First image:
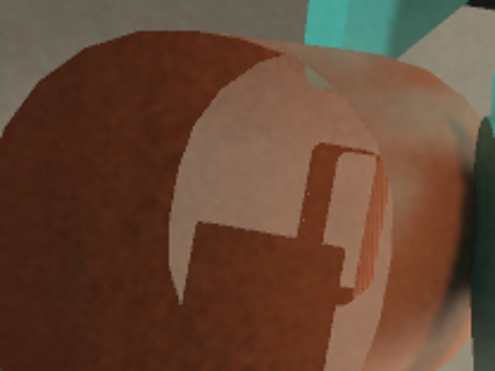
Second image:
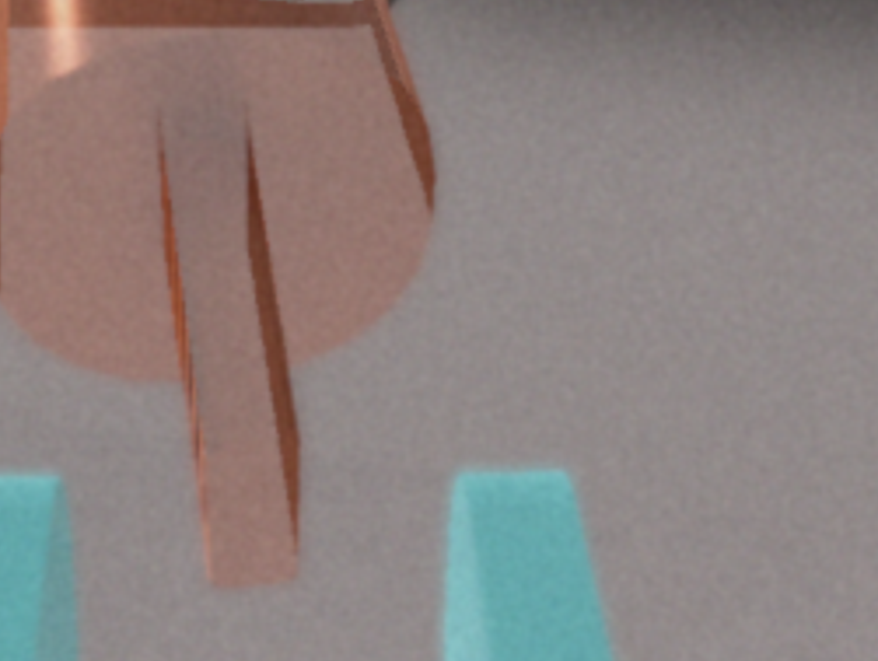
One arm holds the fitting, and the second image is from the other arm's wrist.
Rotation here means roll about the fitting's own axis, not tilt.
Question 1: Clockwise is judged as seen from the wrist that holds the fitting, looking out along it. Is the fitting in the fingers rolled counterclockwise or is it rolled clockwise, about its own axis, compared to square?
clockwise
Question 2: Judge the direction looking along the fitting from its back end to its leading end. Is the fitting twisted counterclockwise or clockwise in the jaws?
clockwise
